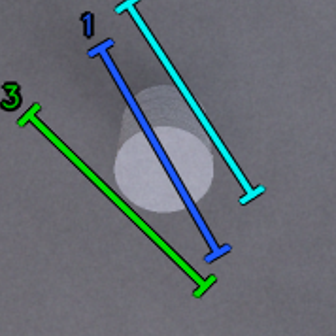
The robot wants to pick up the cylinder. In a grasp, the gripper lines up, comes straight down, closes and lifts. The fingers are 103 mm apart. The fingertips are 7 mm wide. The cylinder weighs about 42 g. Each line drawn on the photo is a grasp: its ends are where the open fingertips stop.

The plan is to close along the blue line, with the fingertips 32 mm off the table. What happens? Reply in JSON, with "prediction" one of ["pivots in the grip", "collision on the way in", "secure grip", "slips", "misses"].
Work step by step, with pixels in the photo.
Open fingertips: [100, 48] and [217, 253]
Way in: clear.
The fingers overlap it by 9 mm from their tips.
Width at the pads: 37 mm
Once gripped, the pads press on it head-on.
Weight: about 42 g
Center of mass: [164, 146], 0 mm horizontally from the middle of where it's gripped
The pads can hold that.
Answer: {"prediction": "secure grip"}
